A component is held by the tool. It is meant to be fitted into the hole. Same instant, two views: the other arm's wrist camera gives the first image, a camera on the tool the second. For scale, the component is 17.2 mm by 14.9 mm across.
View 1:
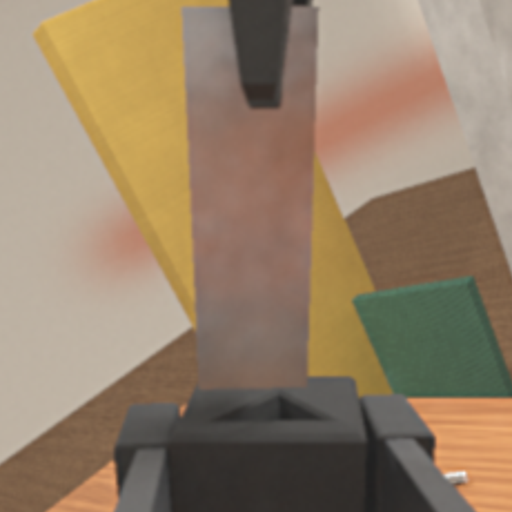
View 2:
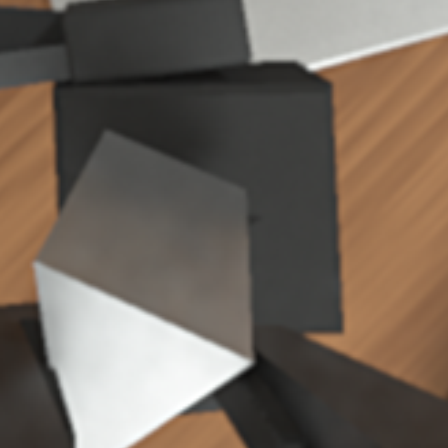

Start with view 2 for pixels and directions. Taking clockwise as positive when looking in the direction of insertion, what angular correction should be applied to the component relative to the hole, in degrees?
6°

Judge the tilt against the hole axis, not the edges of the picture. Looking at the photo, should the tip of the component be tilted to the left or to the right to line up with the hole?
To the left.

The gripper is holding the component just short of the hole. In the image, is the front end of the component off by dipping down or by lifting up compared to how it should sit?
up

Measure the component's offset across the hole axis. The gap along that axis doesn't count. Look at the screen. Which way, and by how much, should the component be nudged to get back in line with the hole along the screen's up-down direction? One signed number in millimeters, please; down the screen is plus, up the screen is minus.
+3.7 mm

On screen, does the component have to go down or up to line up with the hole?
Down

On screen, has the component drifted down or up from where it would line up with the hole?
Up
